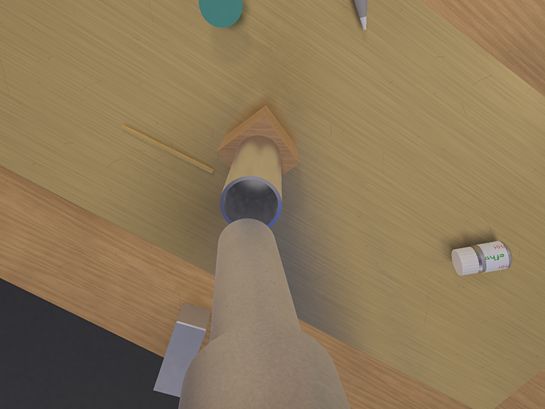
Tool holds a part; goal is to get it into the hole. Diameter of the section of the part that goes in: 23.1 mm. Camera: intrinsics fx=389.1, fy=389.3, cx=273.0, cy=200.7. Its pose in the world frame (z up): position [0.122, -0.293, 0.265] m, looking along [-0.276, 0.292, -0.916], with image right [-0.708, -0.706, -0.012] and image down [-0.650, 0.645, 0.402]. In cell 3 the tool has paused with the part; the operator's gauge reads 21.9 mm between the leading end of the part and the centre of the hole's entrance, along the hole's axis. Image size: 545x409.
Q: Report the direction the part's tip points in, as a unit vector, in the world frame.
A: [-0.01, 0.17, -0.99]
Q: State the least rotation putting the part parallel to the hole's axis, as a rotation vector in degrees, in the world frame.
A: [-10, 0, 0]
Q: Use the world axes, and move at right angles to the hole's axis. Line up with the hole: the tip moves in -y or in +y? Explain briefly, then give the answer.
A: Move right ≈ -0.9 mm, along [-0.81, -0.58, 0.00]
Move away from the camera ≈ -7.9 mm, along [-0.58, 0.81, 0.00]
y: -0.9 × -0.58 + -7.9 × 0.81 = -5.9 mm
Final answer: -y
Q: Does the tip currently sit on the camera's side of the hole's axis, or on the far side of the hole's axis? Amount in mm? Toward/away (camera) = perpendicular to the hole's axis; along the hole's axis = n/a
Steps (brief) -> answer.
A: Tip at (246, 245), hole at (250, 205)
Gap along the axis ≈ 21.9 mm
Pushed straight in, it lands at (250, 221)
Its miss has a component of 15.9 px away from the camera
Scale that way ≈ 2.02 px/mm
Offset = 15.9 / 2.02 = 7.9 mm
Final answer: Far side, 7.9 mm
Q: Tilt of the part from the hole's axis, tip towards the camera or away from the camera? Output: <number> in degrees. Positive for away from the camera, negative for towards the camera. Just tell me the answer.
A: 8
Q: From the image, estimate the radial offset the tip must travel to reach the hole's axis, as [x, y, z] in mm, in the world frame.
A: [5.3, -5.9, 0.0]
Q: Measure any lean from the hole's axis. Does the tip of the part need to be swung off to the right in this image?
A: Yes.
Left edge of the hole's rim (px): (223, 201)
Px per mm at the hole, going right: 2.3
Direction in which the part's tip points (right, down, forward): [-0.10, -0.28, 0.95]
